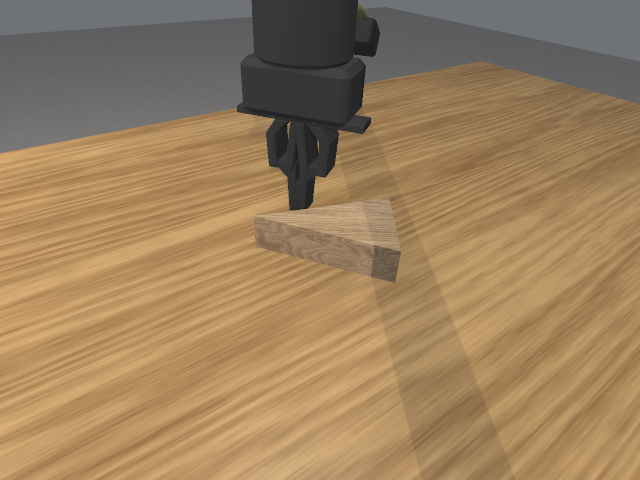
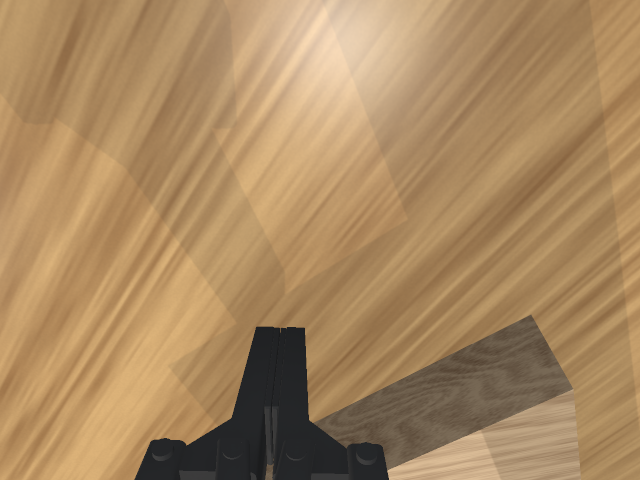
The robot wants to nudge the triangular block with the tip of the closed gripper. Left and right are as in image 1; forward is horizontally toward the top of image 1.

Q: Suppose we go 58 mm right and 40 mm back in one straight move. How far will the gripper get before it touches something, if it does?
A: About 31 mm
